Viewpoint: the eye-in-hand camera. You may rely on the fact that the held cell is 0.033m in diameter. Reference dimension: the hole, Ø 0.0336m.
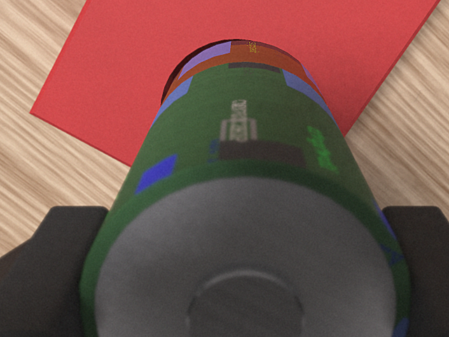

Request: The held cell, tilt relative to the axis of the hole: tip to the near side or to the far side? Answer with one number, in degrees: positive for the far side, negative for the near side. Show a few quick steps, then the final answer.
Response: Tip at (244, 119)
50 mm back along its center line: (245, 253)
If it were straight, that would be at (244, 255)
The difference has a component of 1.8 px to the near side
At about 7.38 px/mm, that's 1.8 / 7.38 = 0.2 mm
Its back end leans asin(0.2 / 50) = 0° that way
Final answer: 0

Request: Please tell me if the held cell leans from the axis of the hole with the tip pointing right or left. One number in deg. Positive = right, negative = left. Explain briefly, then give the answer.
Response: Tip at (244, 119)
50 mm back along its center line: (245, 253)
If it were straight, that would be at (244, 255)
The difference has a component of 0.7 px right
At about 8.45 px/mm, that's 0.7 / 8.45 = 0.1 mm
Its back end leans asin(0.1 / 50) = 0° that way
Final answer: 0

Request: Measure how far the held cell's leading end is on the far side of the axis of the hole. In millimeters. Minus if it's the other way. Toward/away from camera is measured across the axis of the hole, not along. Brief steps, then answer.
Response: Tip at (244, 119), hole at (235, 113)
Gap along the axis ≈ 8.7 mm
Pushed straight in, it lands at (244, 106)
Its miss has a component of 7.2 px to the near side
Scale that way ≈ 4.29 px/mm
Offset = 7.2 / 4.29 = 1.7 mm
Final answer: -1.7
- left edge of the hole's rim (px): (160, 112)
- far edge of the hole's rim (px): (234, 182)
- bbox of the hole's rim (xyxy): [160, 39, 310, 182]
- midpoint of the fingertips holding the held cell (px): (245, 240)
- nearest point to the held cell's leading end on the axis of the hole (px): (235, 126)
